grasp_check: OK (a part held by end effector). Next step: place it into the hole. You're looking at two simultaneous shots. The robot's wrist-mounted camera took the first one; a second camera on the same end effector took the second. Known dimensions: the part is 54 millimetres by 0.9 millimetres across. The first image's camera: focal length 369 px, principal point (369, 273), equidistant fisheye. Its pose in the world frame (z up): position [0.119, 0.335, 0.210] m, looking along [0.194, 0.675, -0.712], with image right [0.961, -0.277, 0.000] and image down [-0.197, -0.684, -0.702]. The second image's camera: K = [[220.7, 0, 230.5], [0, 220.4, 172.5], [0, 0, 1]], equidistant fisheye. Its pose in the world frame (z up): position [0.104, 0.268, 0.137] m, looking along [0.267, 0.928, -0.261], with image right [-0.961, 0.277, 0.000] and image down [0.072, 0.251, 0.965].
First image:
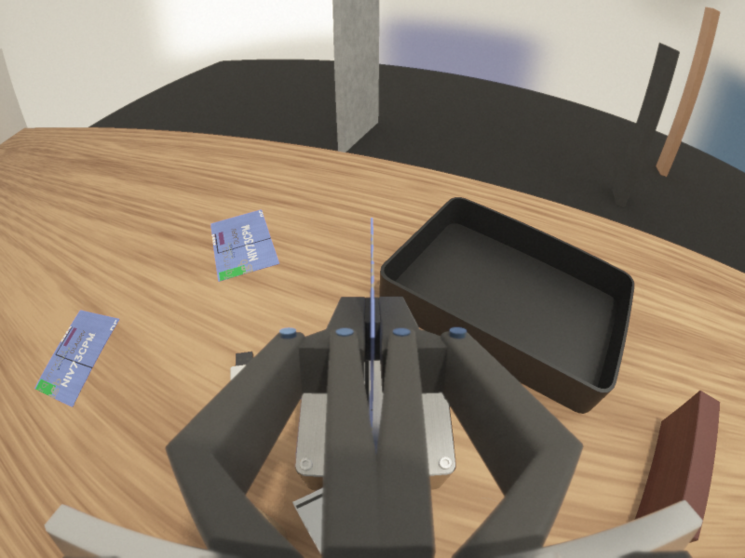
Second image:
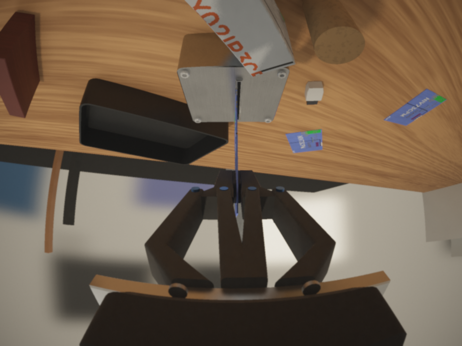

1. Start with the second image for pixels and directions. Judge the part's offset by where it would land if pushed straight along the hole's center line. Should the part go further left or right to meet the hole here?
right

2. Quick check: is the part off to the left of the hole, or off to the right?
It's off to the left.

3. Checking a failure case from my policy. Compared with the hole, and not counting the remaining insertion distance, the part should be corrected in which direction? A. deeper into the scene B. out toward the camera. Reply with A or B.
B

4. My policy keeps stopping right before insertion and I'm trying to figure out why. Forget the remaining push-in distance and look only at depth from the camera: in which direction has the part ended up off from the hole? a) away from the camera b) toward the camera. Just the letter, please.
a

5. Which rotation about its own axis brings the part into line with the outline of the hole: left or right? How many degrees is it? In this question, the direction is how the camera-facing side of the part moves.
0.2° left
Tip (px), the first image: (371, 389)
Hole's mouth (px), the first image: (367, 398)
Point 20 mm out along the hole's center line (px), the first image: (366, 379)
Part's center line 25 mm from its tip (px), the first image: (371, 365)
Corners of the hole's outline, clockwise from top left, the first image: (364, 352), (369, 352), (369, 449), (364, 449)
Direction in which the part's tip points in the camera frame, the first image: [0.00, 0.70, 0.71]
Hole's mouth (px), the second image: (238, 103)
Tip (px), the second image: (235, 107)
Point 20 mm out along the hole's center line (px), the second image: (238, 125)
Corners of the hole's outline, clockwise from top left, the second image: (237, 81), (240, 81), (238, 119), (236, 119)
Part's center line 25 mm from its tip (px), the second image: (235, 135)
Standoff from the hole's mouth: 2 mm
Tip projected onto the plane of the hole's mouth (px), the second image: (235, 105)
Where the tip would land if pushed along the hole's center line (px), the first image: (371, 391)

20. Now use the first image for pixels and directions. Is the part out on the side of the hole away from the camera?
Yes

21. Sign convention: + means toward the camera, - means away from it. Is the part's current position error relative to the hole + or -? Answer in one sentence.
The error is -.

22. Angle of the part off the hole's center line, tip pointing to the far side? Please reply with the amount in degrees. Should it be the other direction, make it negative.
0.0
